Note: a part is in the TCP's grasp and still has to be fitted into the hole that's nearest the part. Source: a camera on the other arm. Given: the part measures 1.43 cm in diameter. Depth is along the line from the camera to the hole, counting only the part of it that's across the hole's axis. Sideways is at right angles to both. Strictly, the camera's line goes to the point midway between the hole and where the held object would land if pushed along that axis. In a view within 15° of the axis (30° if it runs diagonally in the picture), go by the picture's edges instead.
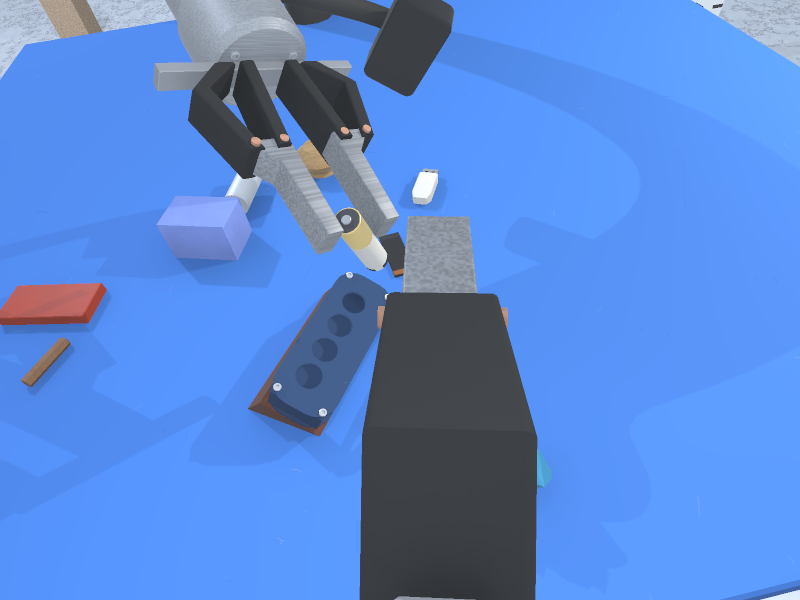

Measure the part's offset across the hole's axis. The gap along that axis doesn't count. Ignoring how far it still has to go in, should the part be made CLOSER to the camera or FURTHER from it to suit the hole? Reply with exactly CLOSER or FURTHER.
CLOSER

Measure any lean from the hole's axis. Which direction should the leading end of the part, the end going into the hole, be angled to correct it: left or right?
left

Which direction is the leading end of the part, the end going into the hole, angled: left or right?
right

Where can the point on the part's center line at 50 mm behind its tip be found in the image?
(346, 220)

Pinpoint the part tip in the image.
(376, 259)

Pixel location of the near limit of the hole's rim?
(349, 311)

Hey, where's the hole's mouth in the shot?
(354, 302)

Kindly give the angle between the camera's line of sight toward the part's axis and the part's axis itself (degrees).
28°

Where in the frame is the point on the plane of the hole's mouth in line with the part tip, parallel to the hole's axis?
(356, 300)

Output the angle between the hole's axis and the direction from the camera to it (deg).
32°

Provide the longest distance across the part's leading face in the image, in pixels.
25 px

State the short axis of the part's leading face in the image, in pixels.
22 px

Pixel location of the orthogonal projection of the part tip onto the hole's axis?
(374, 262)

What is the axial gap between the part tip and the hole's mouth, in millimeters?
47.9 mm

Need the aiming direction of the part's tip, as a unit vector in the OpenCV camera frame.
[0.24, 0.30, 0.92]

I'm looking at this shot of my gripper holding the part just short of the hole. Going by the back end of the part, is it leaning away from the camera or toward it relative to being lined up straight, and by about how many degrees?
Toward the camera, 24°

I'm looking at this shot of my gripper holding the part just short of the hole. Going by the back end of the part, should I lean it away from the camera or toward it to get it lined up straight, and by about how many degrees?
Away from the camera, 24°
